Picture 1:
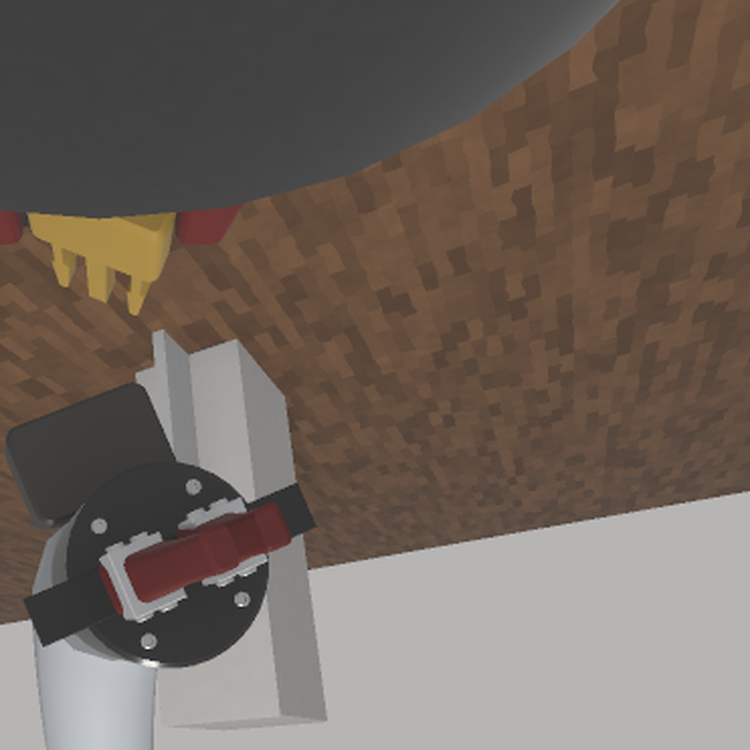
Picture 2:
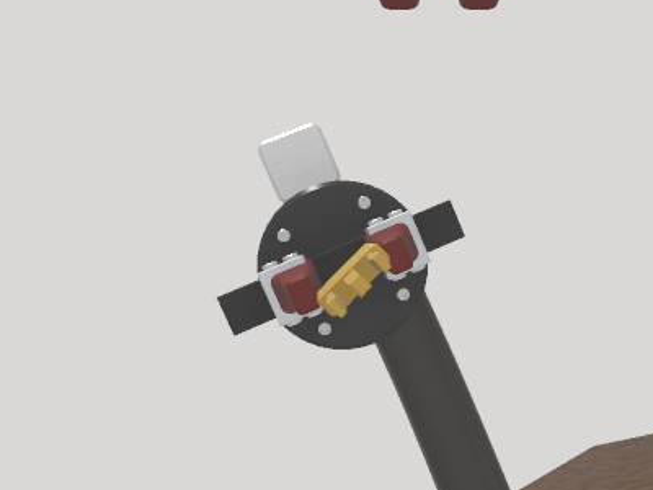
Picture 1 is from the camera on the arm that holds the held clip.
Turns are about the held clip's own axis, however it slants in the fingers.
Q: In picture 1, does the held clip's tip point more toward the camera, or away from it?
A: Away
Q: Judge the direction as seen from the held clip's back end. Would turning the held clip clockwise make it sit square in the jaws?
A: No
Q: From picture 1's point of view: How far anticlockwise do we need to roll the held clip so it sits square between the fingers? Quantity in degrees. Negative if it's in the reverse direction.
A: 22
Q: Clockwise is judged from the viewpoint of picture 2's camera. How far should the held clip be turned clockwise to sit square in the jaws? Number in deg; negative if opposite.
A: 22
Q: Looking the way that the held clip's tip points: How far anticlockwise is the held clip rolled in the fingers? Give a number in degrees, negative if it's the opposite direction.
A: -22
